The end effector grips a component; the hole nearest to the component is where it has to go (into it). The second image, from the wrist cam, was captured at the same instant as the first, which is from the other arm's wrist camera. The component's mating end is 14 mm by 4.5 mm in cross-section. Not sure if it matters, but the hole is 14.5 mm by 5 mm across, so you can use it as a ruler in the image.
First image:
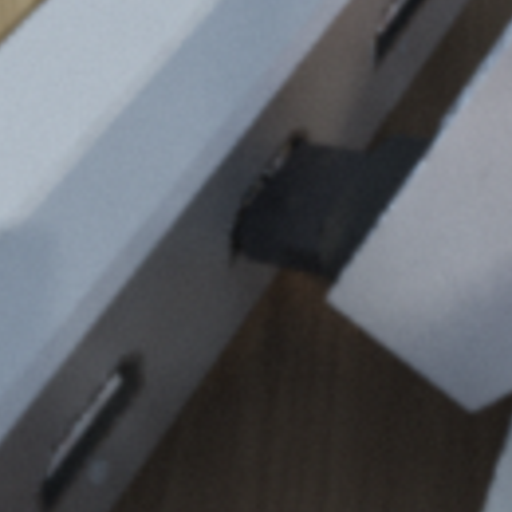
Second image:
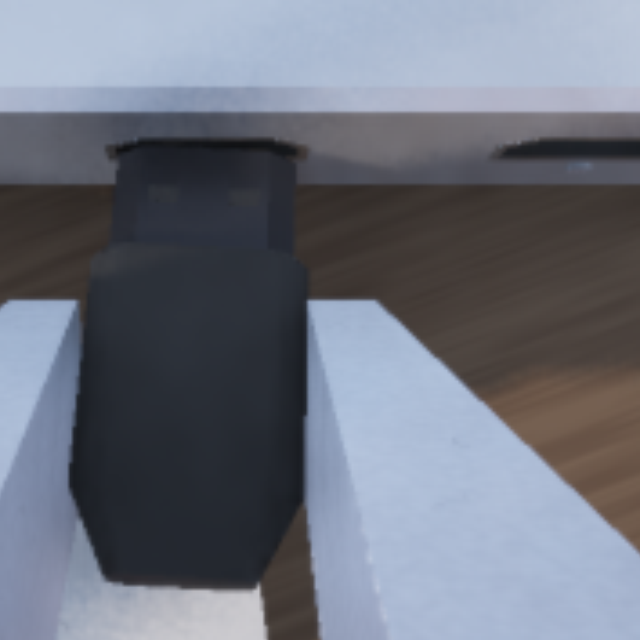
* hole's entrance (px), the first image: (269, 189)
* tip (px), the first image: (277, 192)
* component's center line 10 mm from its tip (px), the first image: (372, 209)
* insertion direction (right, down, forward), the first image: [-0.90, -0.26, 0.34]
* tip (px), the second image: (207, 159)
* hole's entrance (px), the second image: (207, 149)
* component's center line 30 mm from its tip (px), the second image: (182, 552)
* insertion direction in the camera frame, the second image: [0.00, -0.96, 0.27]
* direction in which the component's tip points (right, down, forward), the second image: [0.05, -0.88, 0.47]
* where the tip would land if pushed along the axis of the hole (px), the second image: (207, 149)
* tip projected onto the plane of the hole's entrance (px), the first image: (269, 189)
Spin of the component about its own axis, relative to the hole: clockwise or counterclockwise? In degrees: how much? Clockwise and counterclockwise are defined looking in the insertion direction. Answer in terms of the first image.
0 degrees
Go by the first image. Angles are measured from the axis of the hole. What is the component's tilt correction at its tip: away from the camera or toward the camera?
The tip needs 11° toward the camera.
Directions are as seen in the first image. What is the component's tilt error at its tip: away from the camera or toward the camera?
The tip is off by 11° away from the camera.
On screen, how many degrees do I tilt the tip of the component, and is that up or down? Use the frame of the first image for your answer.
6°, up
